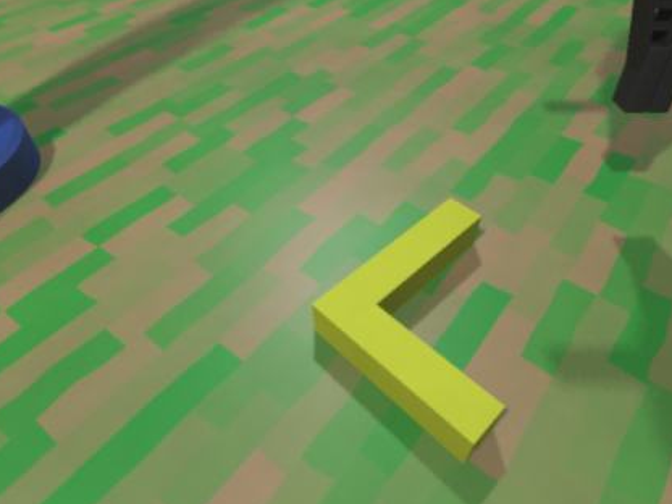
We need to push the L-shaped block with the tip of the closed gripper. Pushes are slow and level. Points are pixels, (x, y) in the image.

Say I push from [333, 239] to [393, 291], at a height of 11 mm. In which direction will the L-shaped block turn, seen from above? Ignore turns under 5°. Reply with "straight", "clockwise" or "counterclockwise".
straight
